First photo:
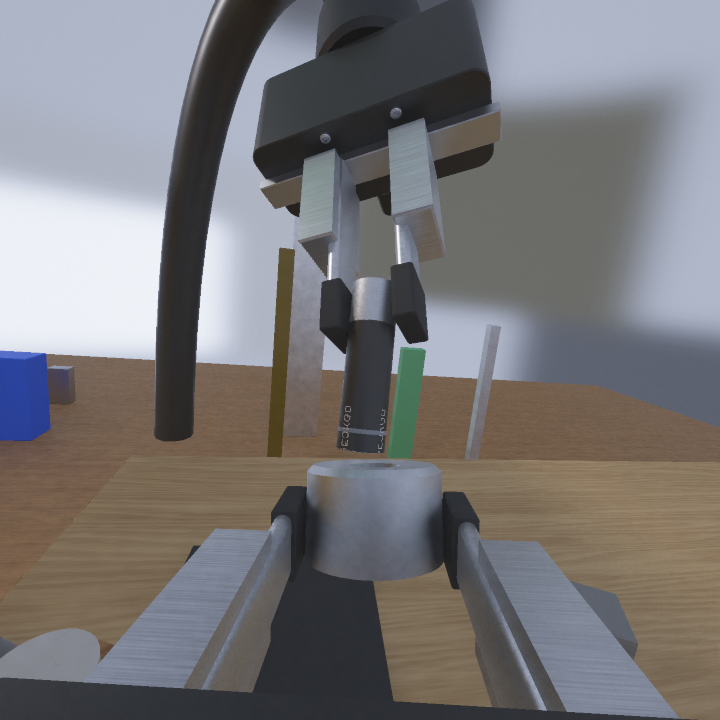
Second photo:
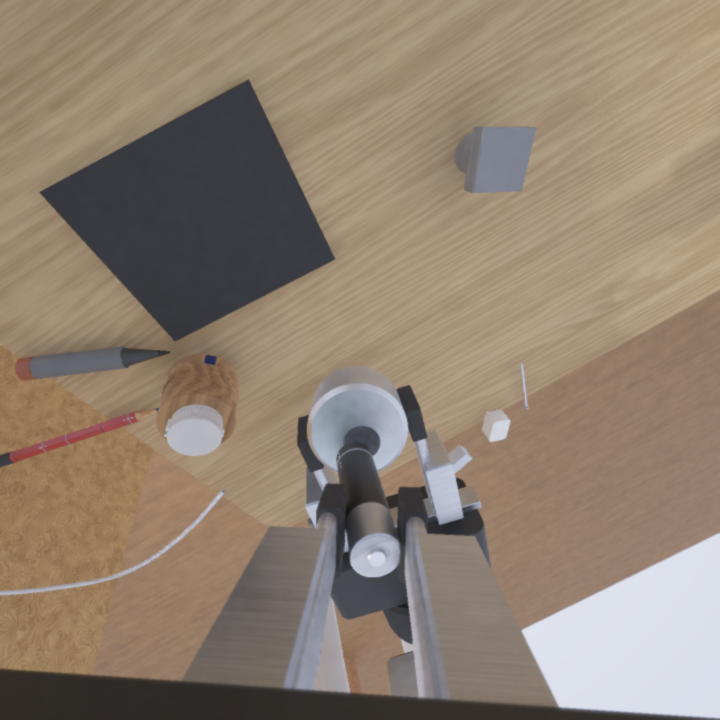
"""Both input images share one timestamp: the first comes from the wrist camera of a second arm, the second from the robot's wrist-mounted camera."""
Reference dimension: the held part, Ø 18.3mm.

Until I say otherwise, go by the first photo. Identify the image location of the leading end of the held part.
(360, 450)

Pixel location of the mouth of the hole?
(374, 465)

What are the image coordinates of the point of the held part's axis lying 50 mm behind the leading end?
(372, 321)

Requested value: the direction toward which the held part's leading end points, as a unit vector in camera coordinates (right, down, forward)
[-0.10, 0.98, -0.14]

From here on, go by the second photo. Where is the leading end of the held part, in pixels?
(354, 457)

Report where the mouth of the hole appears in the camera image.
(361, 442)

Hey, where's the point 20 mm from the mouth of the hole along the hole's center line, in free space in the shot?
(363, 463)

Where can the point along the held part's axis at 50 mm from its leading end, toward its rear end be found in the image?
(369, 526)

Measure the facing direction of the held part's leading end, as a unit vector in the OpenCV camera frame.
[-0.13, -0.27, 0.95]

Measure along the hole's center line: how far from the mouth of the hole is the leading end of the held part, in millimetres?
5.7 mm

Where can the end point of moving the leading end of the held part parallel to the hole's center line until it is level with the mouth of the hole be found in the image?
(353, 452)

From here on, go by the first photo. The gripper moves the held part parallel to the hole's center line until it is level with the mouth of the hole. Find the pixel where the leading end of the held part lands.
(360, 466)

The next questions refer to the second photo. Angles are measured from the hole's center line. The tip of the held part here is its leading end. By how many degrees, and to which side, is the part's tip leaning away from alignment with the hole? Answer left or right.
6 degrees, left

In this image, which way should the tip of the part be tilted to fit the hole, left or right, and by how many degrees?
Right, 6 degrees

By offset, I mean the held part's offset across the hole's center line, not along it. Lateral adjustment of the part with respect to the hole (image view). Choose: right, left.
Right

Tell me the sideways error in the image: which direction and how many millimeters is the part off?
Left, 4.3 mm

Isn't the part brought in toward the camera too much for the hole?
No

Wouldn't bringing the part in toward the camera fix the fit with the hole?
Yes

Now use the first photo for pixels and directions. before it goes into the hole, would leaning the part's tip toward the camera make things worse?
no

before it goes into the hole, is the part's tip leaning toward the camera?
no
